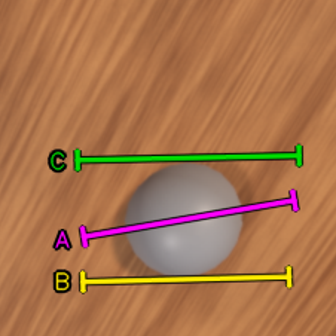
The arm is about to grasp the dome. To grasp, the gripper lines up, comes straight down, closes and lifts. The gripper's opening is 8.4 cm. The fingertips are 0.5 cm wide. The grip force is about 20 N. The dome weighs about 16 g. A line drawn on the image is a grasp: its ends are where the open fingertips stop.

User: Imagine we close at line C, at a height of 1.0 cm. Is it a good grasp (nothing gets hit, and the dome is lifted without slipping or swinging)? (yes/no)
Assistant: no
